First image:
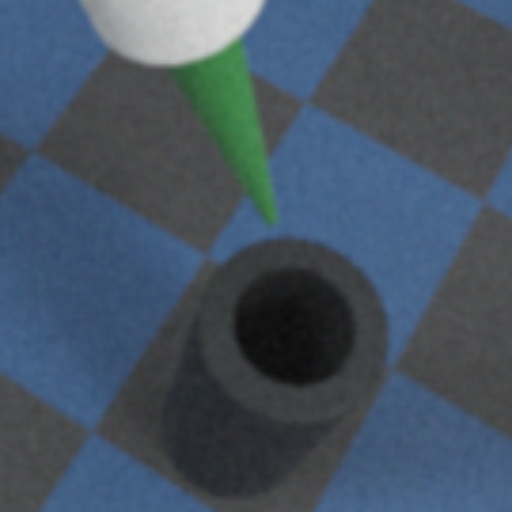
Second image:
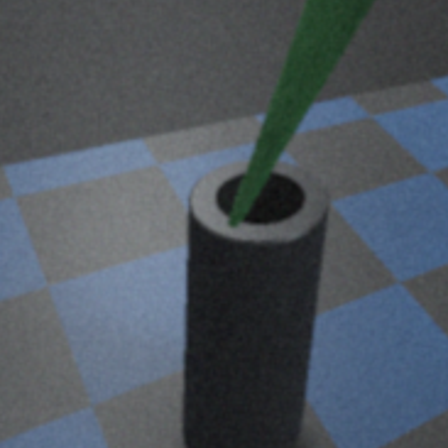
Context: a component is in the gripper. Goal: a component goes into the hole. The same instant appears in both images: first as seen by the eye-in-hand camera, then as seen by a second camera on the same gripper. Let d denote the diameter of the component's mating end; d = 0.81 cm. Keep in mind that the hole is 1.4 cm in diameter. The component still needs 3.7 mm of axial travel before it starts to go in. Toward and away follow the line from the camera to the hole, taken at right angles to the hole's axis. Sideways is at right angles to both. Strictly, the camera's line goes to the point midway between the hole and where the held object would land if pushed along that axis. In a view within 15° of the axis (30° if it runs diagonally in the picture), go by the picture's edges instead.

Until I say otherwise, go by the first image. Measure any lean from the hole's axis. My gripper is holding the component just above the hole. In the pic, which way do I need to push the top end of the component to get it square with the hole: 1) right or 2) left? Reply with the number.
1
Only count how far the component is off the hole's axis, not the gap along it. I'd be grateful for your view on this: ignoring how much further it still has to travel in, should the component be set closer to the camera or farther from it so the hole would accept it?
closer
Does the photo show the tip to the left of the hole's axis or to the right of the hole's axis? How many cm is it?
0.77 cm left
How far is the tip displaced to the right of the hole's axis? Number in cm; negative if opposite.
-0.77
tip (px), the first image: (271,218)
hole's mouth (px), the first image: (294,325)
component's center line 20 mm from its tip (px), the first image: (239,141)
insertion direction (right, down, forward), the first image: [-0.04, 0.41, 0.91]
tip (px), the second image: (233,223)
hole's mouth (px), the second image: (261,196)
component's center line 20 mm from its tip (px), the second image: (280,124)
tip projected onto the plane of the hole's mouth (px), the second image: (232,243)
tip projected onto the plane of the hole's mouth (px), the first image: (265,230)
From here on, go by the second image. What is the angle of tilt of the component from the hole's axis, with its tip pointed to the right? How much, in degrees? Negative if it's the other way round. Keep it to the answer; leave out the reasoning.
-15.2
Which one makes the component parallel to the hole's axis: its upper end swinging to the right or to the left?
left
